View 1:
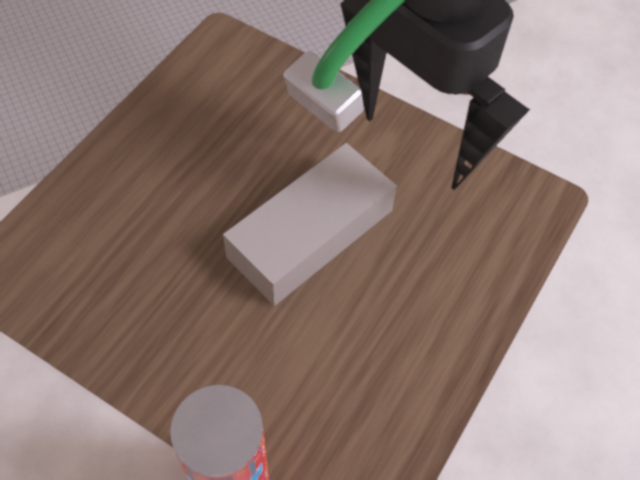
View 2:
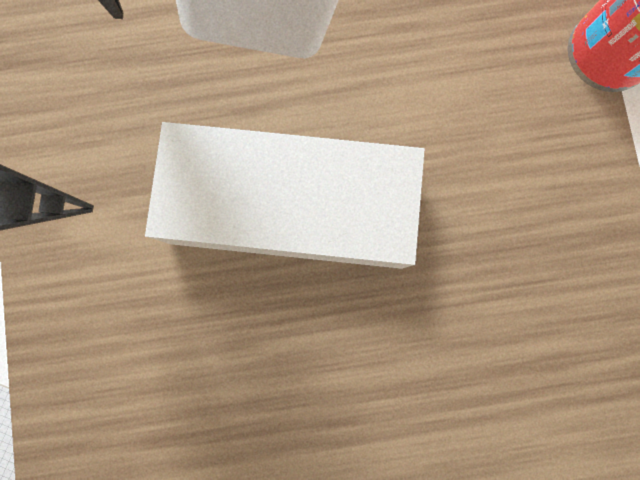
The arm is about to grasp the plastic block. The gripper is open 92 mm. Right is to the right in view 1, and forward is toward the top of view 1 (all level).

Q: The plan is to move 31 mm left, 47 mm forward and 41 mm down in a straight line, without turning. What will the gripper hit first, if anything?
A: Nothing
